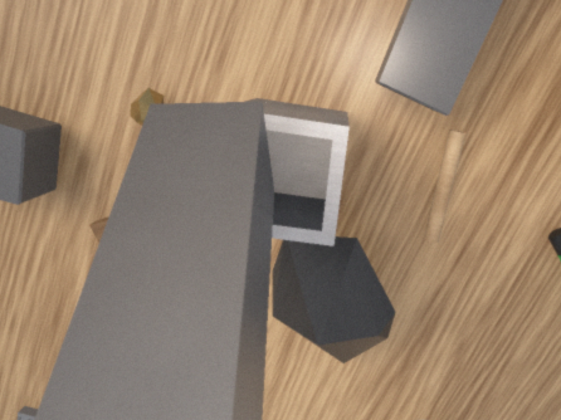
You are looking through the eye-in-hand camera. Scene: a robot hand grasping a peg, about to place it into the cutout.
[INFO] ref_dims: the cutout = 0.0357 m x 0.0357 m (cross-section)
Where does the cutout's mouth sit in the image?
[281, 180]
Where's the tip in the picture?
[217, 149]
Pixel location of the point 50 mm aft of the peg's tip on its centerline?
[199, 247]
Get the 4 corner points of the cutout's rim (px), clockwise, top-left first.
[236, 125], [332, 139], [321, 231], [231, 219]
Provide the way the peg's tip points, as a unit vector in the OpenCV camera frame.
[-0.08, -0.75, 0.65]
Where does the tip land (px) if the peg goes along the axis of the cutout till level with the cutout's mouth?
[226, 143]
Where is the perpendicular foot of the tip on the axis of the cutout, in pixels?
[276, 188]
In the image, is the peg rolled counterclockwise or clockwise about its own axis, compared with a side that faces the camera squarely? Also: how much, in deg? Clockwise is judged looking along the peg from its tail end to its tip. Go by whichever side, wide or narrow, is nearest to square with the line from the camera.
counterclockwise, 19°
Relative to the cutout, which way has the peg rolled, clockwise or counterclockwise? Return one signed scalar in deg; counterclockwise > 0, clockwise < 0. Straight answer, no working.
9
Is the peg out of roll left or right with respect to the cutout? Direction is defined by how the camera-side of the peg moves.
left
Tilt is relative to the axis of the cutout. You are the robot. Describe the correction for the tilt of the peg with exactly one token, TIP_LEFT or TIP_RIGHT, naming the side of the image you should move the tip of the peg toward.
TIP_RIGHT
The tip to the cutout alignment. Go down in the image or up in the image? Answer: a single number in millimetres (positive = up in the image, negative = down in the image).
-13.7
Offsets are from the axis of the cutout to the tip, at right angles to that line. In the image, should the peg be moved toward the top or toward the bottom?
Bottom
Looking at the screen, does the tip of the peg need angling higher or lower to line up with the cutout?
Lower
